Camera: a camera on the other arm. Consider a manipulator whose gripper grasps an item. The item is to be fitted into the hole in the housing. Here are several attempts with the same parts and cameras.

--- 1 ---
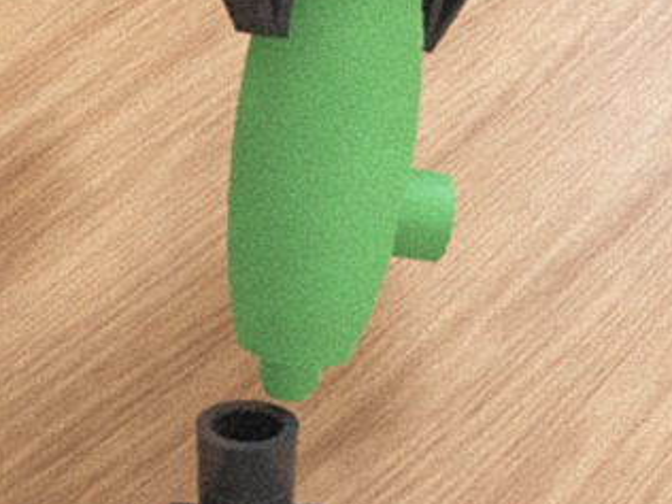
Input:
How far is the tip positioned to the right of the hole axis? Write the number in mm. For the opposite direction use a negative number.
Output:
5.8
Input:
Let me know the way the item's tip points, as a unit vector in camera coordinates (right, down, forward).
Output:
[-0.12, 0.96, 0.25]
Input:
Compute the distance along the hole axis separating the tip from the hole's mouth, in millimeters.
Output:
0.8

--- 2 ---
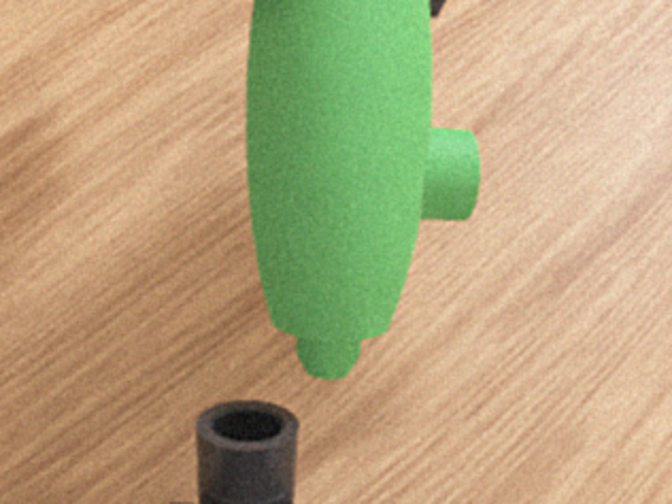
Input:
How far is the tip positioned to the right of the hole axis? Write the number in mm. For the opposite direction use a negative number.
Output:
11.7
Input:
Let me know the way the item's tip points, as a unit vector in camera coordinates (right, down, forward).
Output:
[-0.02, 0.96, 0.26]
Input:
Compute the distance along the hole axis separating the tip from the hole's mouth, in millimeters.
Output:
5.5

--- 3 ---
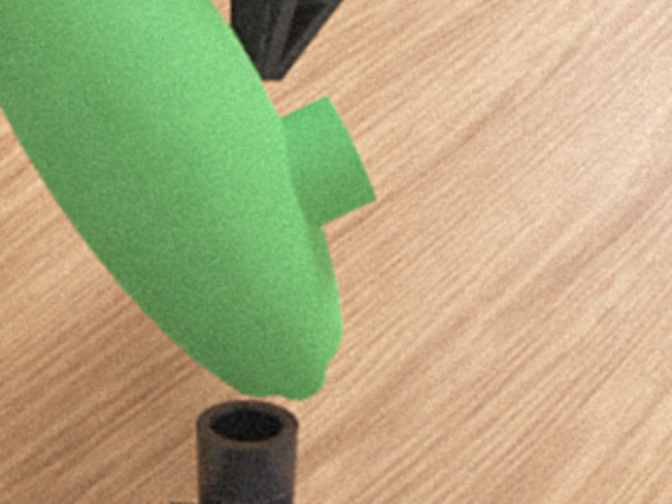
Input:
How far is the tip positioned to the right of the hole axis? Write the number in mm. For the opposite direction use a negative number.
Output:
8.1
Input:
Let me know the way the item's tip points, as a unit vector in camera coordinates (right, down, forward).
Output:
[0.44, 0.71, 0.55]
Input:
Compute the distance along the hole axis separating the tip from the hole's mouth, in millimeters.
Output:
6.2

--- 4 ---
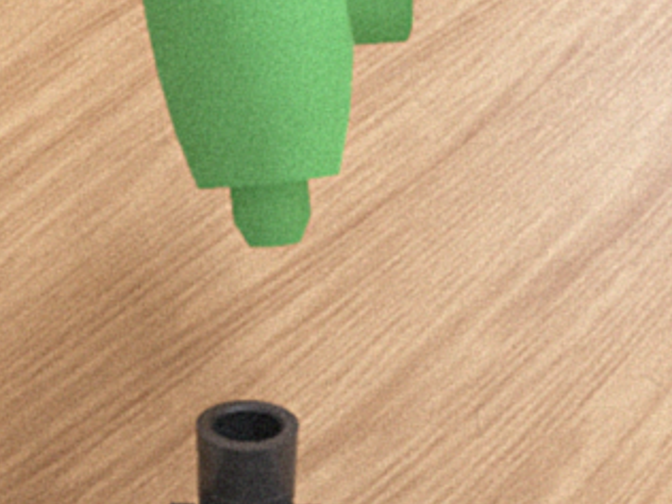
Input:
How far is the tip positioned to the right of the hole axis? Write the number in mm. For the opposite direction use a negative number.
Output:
3.2
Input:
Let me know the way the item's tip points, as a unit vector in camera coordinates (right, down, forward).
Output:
[0.11, 0.97, 0.21]
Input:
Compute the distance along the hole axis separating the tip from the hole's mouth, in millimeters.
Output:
28.5

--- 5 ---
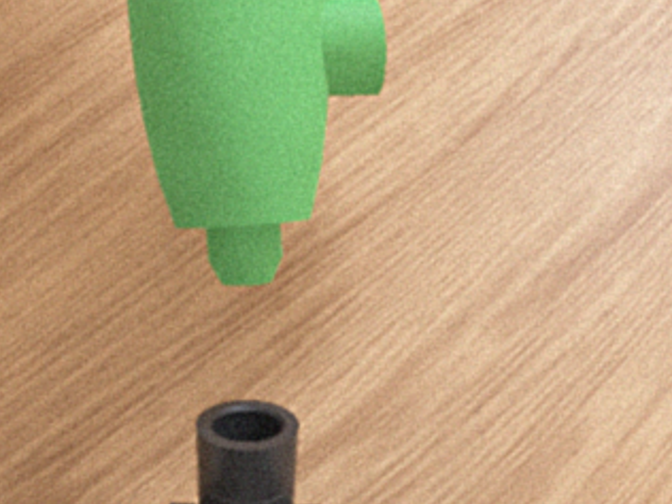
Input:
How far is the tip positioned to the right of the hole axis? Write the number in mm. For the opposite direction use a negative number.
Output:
-0.4
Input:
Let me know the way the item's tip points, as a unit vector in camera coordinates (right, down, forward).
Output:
[0.07, 0.98, 0.16]
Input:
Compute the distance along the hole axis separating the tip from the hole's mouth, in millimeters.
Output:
22.3
